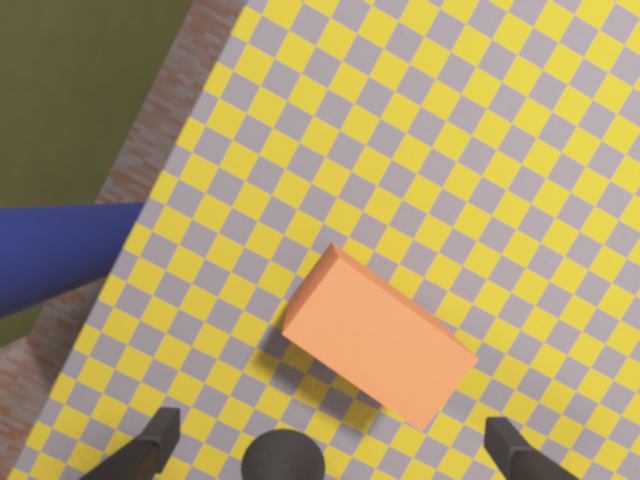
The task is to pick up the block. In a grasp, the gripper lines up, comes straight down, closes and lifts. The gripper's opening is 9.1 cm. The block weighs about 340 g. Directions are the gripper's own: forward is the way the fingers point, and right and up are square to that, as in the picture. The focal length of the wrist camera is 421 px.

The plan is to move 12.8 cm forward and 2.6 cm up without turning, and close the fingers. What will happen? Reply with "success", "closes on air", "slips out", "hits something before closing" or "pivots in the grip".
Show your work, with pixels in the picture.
Open fingertips: (246, 265) and (399, 270)
Their height above the table: 5.1 cm
Way in: clear.
The fingers overlap it by 2.6 cm from their tips.
They meet a corner or a slope.
That's too steep for friction to hold.
Answer: slips out

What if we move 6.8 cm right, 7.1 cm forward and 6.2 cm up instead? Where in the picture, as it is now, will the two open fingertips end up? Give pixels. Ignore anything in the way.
(380, 214) and (577, 222)

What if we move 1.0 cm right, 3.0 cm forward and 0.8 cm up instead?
(233, 359) and (479, 367)
